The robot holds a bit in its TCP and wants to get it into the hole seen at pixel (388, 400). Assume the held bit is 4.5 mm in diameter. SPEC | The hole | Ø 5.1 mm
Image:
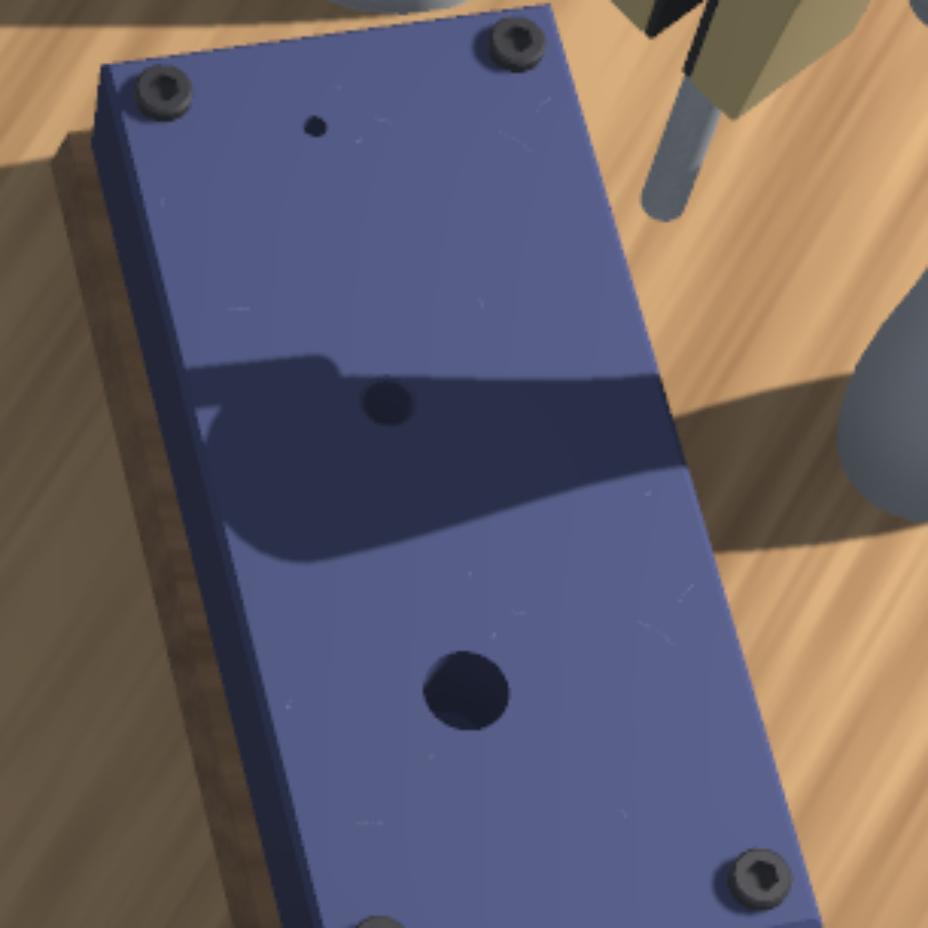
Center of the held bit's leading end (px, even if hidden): (661, 204)
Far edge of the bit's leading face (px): (666, 189)
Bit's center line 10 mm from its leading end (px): (682, 148)
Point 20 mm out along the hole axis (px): (415, 302)
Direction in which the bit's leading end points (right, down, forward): [-0.10, 0.37, 0.92]
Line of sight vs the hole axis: 29.8°
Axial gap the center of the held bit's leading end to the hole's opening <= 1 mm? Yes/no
No
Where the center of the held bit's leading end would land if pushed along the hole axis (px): (610, 342)
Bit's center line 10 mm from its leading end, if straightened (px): (682, 148)
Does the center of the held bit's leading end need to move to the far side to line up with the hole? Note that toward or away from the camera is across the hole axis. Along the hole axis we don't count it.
No
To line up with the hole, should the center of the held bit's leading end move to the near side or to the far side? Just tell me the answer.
Near side
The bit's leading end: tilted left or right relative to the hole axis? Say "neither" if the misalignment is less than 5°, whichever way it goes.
neither
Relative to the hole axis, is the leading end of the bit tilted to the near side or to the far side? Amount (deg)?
0.0°
